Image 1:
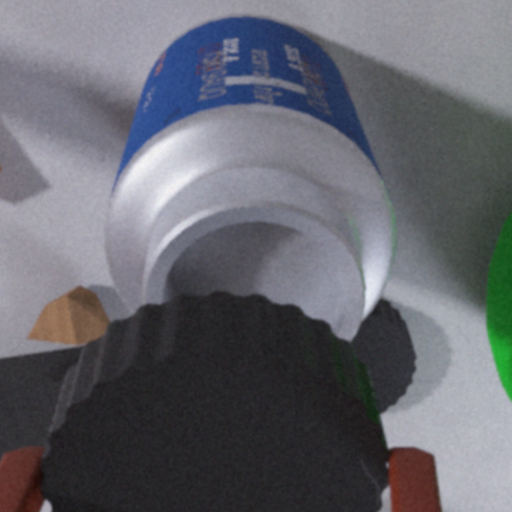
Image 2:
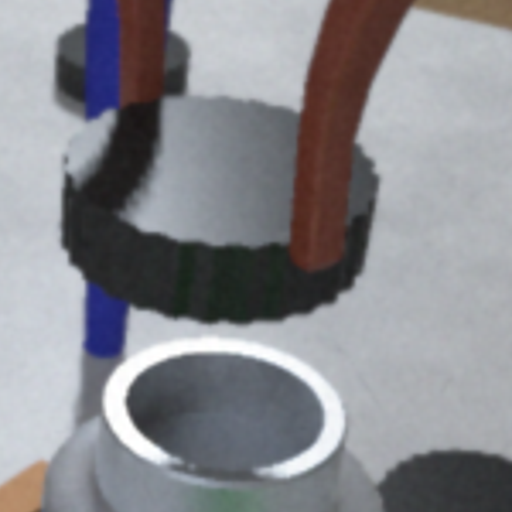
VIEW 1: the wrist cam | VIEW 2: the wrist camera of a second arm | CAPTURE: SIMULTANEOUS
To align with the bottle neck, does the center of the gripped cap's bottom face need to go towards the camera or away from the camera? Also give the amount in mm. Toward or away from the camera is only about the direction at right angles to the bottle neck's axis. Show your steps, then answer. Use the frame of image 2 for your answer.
Image 2: leading end at [211, 241], bottle neck at [224, 407]
Image 1: leading end at [222, 422], bottle neck at [256, 303]
Let g be the gap along the axis, d the offset away from image 2's camera, and s the offset to the right in image 2
s ≈ -5.3 mm
In image 2 it looks 25.3 mm out along the axis: 0.81 g + 0.59 d + 0.01 s = 25.3
In image 1 it looks -6.0 mm across the axis (right is positive): -0.85 d + 0.52 s = -6.0
Solving: g = 28.5 mm, d = 3.8 mm
So: 3.8 mm towards
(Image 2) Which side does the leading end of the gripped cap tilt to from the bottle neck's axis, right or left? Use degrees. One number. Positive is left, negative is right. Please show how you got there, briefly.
Leading end at [211, 241]
10 mm back along its center line: [218, 184]
If it were straight, that would be at [218, 184]
The difference has a component of 0.0 px left
At about 6.64 px/mm, that's 0.0 / 6.64 = 0.0 mm
Its rear end leans asin(0.0 / 10) = 0° that way
So: 0
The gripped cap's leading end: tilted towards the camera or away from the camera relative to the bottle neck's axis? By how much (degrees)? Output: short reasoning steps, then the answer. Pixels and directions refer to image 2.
If it were straight, the gripped cap would be seen about 60° from end-on
It's seen about 60° from end-on
Its rear end leans 60 - 60 = 0°
So: 0 degrees
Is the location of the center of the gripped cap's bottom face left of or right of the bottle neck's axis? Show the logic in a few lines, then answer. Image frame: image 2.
Leading end at [211, 241], bottle neck at [224, 407]
Gap along the axis ≈ 28.5 mm
Pushed straight on, it lands at [194, 389]
Its miss has a component of 32.2 px left
Scale that way ≈ 6.08 px/mm
Offset = 32.2 / 6.08 = 5.3 mm
So: Left
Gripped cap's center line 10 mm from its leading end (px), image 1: [221, 470]
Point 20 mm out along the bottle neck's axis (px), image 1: [259, 372]
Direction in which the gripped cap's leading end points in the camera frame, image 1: [-0.12, -0.56, 0.82]
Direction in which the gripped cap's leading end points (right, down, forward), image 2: [-0.02, 0.78, 0.63]
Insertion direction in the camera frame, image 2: [-0.02, 0.78, 0.63]
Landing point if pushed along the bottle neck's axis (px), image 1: [223, 317]
